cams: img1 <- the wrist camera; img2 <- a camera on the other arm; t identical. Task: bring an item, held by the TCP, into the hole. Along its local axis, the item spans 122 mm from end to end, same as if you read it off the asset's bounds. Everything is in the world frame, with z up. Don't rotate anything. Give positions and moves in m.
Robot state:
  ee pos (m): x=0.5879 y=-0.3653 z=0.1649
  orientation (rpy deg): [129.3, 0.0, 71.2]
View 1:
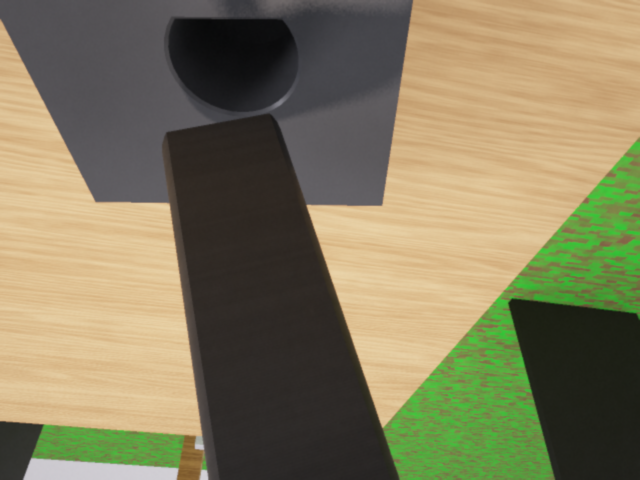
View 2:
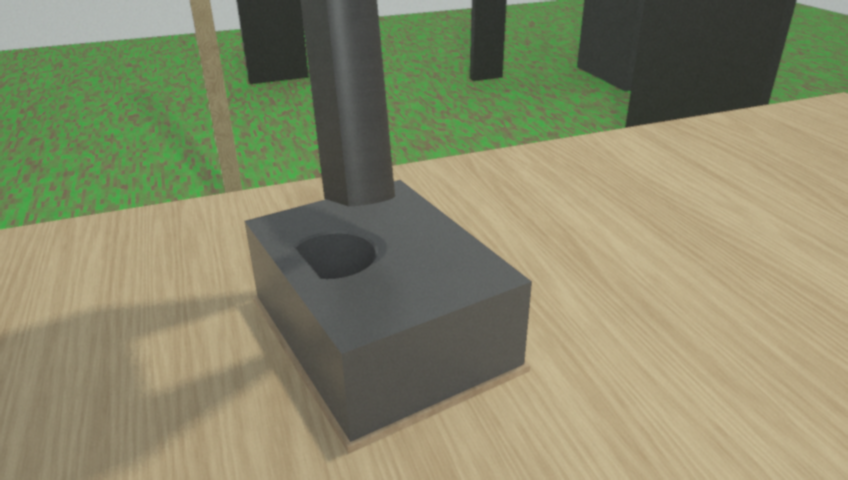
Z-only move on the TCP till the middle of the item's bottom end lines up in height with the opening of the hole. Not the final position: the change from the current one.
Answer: x=0.0000 y=0.0000 z=-0.0245
